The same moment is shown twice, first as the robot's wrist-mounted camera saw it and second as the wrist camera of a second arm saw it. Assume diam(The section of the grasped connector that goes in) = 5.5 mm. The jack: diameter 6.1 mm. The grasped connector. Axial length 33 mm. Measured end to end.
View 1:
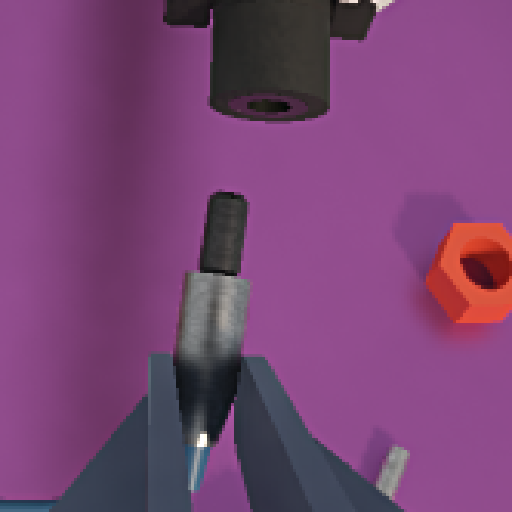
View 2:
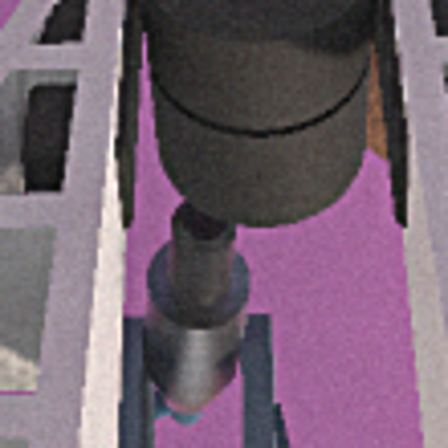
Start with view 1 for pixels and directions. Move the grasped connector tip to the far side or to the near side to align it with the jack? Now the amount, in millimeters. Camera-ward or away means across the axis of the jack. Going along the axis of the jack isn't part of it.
0.5 mm to the far side

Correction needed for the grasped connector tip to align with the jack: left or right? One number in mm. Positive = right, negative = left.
4.8

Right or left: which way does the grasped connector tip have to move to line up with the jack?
Right

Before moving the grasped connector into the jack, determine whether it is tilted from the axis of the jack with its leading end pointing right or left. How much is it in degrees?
5° right

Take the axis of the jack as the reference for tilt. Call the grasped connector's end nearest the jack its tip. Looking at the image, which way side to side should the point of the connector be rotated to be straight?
Left
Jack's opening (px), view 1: (268, 106)
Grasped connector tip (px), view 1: (229, 194)
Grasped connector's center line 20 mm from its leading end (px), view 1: (208, 346)
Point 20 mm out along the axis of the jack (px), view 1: (263, 253)
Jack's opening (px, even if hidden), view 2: (260, 134)
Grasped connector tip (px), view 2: (204, 218)
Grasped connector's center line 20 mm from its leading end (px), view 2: (194, 325)
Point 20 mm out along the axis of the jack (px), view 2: (264, 264)
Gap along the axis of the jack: 12.5 mm
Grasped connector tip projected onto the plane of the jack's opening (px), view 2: (198, 135)
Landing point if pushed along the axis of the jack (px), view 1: (233, 103)
